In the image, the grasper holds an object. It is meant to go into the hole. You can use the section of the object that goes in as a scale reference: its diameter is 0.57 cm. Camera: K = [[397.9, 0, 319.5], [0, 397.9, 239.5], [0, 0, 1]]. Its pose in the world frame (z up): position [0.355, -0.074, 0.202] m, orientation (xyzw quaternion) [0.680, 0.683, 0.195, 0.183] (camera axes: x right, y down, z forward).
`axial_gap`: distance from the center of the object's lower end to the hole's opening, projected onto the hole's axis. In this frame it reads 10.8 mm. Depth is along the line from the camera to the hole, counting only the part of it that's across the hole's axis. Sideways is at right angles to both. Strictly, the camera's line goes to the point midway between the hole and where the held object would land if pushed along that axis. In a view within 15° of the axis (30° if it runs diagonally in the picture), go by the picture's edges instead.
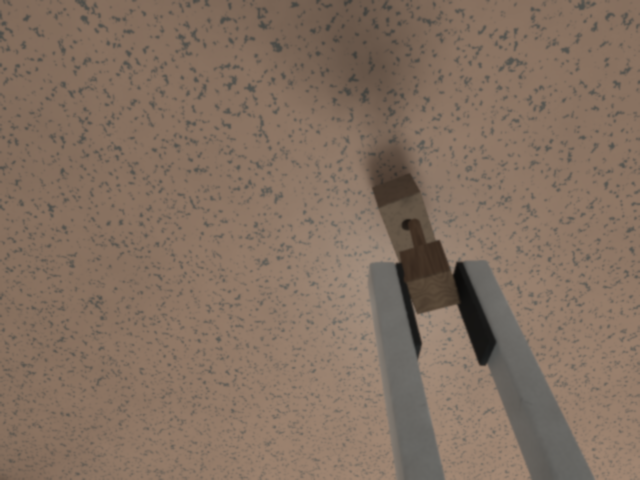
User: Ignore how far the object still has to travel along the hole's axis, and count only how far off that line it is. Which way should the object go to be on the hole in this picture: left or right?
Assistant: left

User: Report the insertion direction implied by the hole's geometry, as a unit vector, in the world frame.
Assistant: [0.00, 0.00, -1.00]

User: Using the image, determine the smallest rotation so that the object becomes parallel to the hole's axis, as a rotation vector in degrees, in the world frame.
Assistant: [-5, 0, 0]

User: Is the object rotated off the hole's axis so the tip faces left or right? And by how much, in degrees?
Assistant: Right, 4 deg

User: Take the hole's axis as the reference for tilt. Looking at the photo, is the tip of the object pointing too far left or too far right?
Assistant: It's pointing too far right.

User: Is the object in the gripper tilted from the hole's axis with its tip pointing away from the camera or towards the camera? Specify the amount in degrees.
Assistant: Away, 2 deg

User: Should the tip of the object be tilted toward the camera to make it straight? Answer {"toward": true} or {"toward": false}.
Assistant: {"toward": true}

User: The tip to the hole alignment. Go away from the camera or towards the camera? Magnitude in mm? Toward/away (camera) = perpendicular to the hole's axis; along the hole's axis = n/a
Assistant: Away, 5.6 mm

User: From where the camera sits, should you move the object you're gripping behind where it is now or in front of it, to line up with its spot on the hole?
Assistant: Behind

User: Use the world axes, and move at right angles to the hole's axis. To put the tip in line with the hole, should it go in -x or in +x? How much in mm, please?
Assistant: +x, 6.4 mm

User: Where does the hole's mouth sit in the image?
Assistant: [407, 224]

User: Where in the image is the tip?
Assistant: [414, 223]

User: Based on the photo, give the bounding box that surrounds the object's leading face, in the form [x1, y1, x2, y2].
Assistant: [408, 218, 420, 229]

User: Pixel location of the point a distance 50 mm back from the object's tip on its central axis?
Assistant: [432, 288]

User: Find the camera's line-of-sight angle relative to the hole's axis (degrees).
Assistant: 32 deg

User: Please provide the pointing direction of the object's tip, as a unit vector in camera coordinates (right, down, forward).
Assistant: [0.07, -0.51, 0.86]

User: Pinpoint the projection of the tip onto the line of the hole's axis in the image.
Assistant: [412, 235]

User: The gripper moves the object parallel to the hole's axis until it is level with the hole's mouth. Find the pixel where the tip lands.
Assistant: [409, 213]
